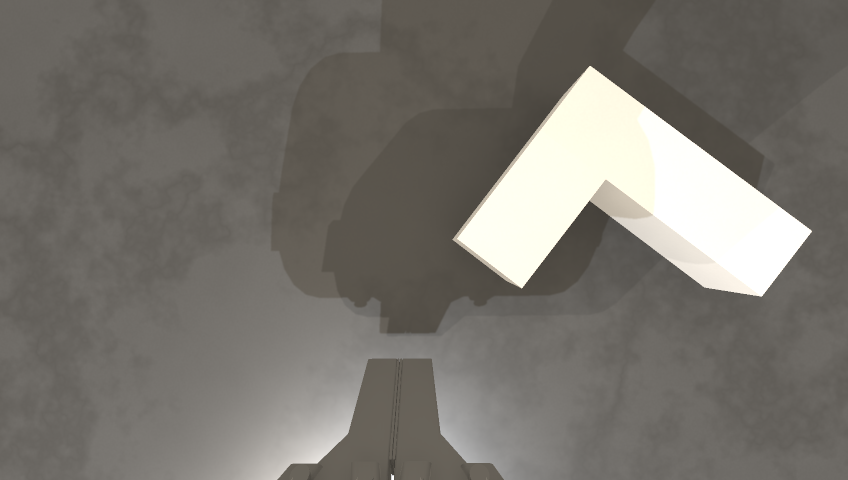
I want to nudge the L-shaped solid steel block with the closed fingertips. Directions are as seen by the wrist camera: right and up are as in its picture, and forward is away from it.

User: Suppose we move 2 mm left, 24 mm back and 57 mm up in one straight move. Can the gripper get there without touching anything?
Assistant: Yes
